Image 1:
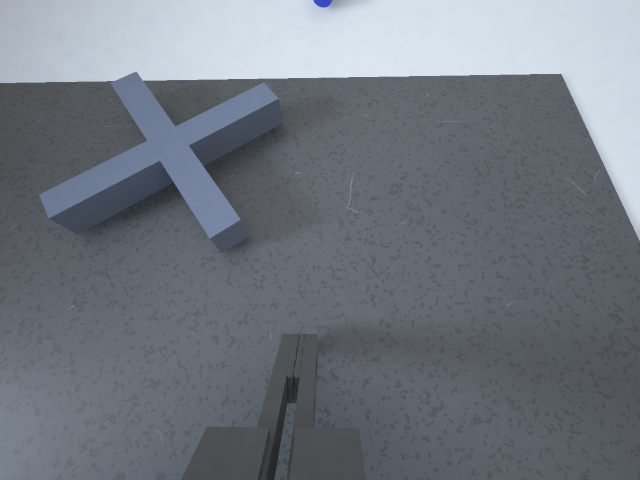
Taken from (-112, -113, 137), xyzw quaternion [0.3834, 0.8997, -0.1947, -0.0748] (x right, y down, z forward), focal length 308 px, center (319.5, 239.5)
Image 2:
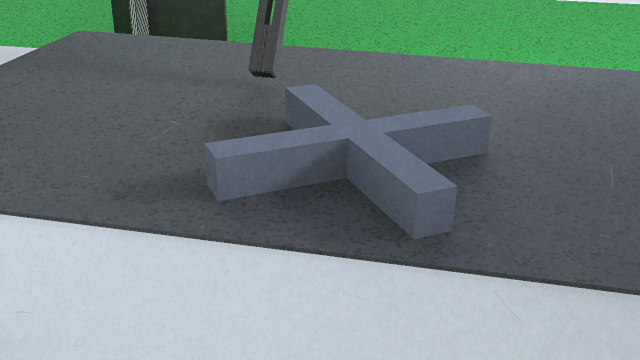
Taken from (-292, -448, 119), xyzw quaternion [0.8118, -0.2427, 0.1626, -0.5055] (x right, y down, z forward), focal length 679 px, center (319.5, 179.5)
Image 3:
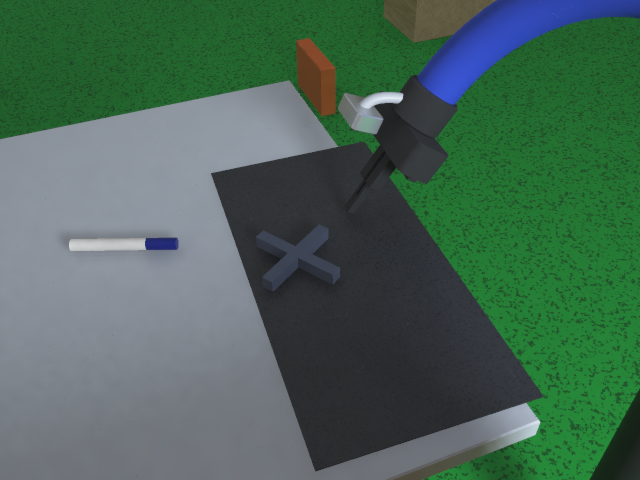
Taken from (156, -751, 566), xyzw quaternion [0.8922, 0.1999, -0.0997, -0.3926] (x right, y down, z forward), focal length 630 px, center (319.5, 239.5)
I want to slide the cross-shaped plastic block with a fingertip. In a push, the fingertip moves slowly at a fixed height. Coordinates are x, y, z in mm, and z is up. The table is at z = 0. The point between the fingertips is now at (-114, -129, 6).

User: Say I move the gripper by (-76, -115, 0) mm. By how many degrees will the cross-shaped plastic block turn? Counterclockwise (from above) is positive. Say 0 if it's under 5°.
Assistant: 18

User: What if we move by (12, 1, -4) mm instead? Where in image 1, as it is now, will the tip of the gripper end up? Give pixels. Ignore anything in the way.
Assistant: (281, 370)
